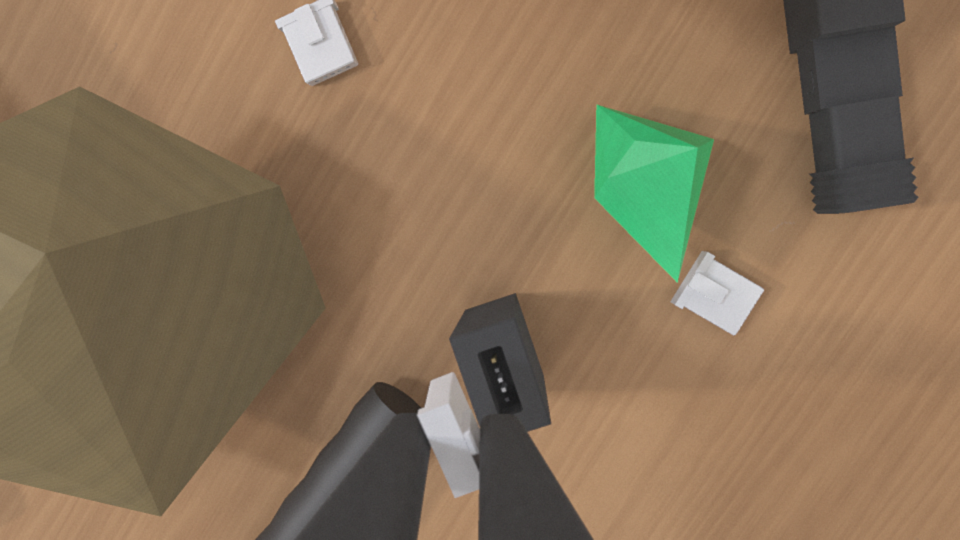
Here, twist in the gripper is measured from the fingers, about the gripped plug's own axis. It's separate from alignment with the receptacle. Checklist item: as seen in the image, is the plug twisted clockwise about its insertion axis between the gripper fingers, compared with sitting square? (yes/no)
No
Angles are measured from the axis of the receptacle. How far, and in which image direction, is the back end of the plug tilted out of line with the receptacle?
3° to the right
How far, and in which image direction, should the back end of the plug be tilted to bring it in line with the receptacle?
3° to the left
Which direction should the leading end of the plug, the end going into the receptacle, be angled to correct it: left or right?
right
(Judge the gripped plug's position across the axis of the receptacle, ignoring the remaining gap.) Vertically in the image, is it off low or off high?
Low
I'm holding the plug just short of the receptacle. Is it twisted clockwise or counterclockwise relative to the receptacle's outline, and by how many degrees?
Counterclockwise, 3 degrees.
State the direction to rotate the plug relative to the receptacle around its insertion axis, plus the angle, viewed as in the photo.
clockwise, 3°
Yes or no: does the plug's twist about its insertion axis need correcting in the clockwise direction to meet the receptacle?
Yes
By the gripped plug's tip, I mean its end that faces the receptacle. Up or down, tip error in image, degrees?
Up 6°
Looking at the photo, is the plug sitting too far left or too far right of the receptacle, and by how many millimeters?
Too far left, 7.3 mm
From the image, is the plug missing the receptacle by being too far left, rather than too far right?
Yes
